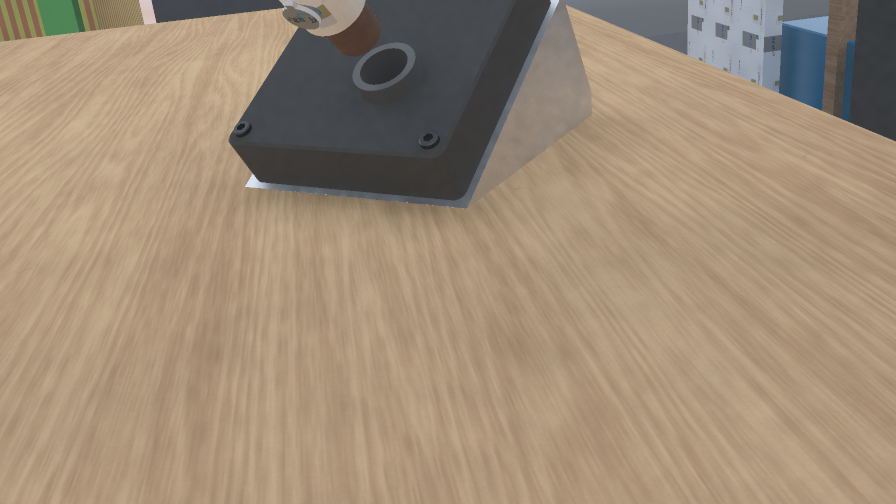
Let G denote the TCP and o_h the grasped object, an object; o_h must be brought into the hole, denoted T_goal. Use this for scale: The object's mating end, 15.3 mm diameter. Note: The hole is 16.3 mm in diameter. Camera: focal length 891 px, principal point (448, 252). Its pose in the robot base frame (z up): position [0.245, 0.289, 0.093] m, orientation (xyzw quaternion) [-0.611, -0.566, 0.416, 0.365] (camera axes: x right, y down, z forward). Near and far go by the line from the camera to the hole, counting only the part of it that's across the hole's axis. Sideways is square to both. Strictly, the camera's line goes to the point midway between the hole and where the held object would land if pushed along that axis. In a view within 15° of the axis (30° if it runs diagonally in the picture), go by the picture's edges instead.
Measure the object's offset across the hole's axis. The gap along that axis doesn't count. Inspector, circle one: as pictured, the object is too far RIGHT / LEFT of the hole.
Left
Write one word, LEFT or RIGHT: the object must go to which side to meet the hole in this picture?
RIGHT
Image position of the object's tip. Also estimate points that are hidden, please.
(358, 35)
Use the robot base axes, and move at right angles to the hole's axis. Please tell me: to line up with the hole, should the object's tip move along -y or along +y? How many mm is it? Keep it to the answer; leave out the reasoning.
+y, 2.3 mm
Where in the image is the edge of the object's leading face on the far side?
(349, 19)
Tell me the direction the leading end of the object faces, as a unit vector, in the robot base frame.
[-0.69, 0.30, -0.66]
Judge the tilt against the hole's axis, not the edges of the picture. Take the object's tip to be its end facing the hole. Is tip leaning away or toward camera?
away
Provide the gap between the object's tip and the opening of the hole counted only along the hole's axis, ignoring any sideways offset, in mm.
13.9 mm
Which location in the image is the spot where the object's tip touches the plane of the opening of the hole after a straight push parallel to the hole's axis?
(376, 68)
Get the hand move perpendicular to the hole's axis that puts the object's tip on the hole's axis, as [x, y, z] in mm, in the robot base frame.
[0.2, 2.3, 0.6]
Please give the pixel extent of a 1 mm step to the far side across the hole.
1.9
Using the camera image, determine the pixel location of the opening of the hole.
(383, 66)
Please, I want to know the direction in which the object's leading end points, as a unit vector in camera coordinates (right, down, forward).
[0.35, 0.31, 0.88]
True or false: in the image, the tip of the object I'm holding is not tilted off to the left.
True
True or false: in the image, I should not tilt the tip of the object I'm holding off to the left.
False
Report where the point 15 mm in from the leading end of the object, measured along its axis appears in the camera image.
(335, 7)
